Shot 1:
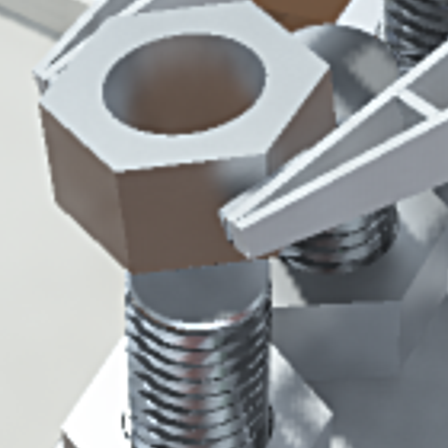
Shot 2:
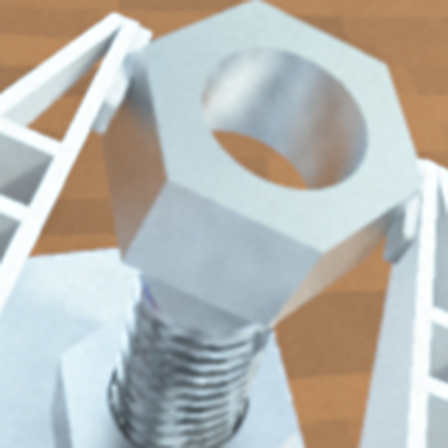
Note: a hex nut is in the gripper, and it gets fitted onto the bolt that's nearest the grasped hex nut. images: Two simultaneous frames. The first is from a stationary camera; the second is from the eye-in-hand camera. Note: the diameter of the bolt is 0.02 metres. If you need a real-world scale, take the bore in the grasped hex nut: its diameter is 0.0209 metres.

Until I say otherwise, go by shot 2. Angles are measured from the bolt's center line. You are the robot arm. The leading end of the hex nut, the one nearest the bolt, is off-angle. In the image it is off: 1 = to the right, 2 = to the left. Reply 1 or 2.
2
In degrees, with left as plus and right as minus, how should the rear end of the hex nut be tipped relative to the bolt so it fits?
+11°
